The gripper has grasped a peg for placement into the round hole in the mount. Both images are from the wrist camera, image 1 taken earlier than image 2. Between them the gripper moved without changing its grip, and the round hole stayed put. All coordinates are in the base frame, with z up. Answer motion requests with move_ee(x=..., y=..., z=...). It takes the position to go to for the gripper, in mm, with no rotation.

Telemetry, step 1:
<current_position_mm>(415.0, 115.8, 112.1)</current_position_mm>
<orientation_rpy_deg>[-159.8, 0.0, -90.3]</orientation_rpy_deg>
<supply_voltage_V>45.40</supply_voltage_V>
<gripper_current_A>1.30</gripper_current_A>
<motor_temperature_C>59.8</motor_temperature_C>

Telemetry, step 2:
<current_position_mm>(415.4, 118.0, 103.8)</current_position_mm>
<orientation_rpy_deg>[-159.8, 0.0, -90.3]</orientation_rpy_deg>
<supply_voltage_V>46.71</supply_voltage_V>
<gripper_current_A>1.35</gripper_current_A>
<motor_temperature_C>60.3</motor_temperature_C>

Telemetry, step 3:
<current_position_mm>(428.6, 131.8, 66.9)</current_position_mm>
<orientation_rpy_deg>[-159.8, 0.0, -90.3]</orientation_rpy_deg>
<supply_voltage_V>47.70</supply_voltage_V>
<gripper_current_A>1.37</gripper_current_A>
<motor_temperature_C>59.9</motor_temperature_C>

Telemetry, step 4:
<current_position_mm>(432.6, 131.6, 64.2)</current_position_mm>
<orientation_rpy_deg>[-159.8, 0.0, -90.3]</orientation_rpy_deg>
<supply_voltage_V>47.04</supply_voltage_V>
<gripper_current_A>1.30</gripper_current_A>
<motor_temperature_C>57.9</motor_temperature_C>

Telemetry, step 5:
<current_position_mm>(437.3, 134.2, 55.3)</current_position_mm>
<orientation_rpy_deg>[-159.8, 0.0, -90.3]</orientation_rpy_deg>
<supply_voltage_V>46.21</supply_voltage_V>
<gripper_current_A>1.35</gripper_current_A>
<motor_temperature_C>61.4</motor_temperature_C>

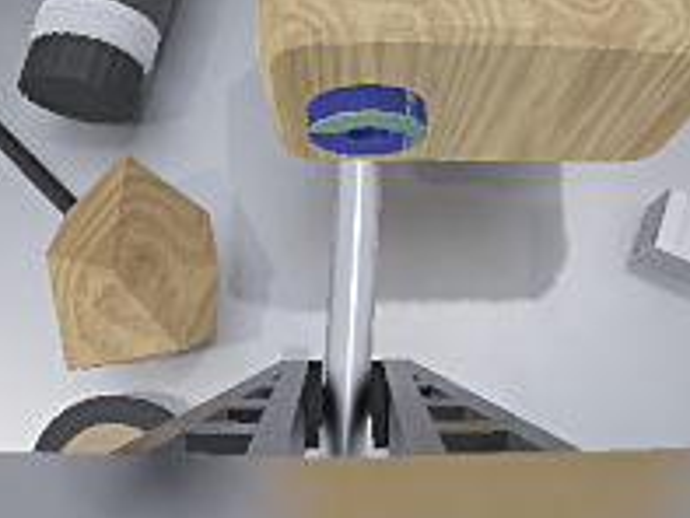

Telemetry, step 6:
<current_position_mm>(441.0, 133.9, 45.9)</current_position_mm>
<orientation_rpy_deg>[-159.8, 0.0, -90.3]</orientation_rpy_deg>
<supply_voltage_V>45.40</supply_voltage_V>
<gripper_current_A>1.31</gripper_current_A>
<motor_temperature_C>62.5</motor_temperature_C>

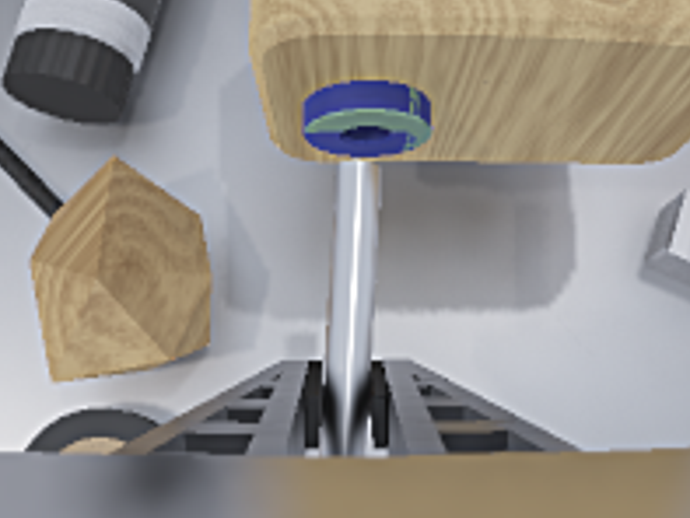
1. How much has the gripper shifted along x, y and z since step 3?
(12.4, 2.1, -21.0)
